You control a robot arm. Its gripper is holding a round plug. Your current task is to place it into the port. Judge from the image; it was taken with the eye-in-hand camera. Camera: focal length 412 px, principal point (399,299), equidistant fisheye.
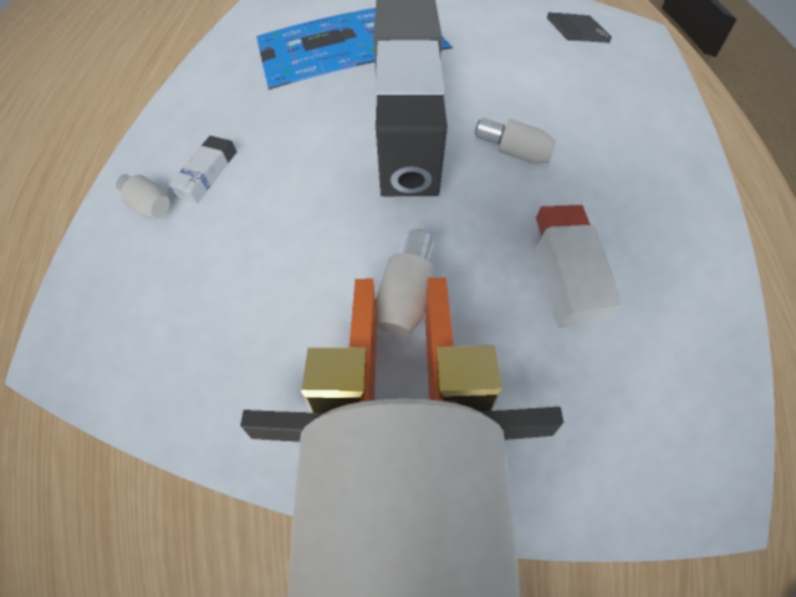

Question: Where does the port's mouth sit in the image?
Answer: (411,180)

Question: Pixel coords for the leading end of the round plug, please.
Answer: (420,234)

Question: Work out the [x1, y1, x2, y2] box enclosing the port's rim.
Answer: [397, 171, 425, 188]

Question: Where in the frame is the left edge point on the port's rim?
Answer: (397,180)

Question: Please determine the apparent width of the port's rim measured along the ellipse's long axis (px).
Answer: 28 px

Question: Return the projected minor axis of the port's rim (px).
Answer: 18 px

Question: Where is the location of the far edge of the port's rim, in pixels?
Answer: (411,188)

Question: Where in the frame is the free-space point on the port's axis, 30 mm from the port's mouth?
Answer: (413,242)

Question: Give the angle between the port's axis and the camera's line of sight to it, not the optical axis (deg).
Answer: 50°

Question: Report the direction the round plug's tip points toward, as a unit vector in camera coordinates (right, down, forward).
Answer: [0.26, -0.89, 0.39]

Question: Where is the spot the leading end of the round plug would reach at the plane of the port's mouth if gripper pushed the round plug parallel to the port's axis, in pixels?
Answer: (418,180)

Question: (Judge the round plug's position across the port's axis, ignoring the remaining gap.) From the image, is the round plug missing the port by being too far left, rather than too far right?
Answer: No

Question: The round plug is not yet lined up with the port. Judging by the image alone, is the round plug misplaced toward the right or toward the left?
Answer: Toward the right

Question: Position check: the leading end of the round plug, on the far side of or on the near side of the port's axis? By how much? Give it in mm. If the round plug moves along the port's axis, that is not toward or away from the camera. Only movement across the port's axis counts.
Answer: far side, 0.2 mm

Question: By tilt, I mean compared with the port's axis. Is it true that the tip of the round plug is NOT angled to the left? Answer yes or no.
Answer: yes

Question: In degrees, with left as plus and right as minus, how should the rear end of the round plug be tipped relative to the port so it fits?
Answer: -15°

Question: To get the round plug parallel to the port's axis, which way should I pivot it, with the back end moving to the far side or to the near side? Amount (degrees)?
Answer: far side, 1°
